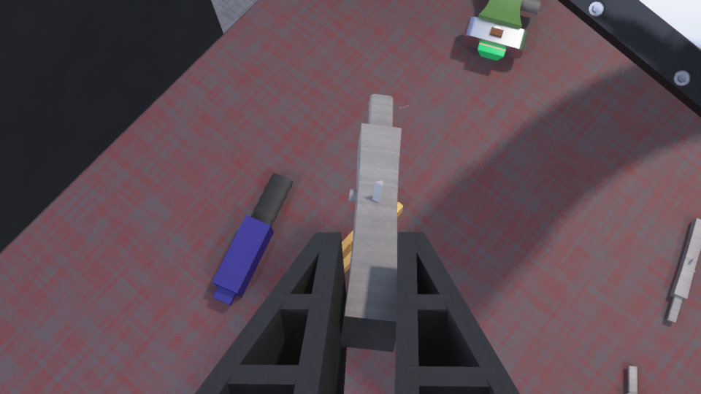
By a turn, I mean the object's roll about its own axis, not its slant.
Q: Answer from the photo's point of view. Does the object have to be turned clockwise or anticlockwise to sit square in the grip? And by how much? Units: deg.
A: anticlockwise, 9.1°

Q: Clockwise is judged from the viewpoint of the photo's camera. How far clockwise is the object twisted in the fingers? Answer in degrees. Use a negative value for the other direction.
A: 9.1
